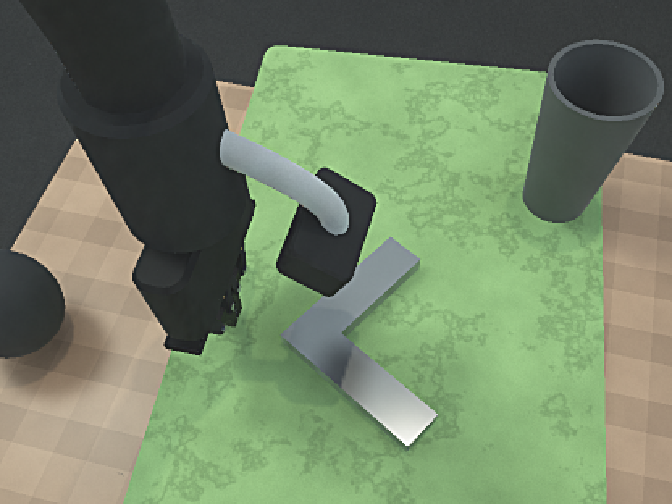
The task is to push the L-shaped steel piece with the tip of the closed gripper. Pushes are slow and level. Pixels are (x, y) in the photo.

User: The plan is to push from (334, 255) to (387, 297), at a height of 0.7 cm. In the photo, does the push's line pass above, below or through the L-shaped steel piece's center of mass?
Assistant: Above it

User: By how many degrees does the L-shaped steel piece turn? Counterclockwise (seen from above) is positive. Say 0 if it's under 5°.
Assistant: -23
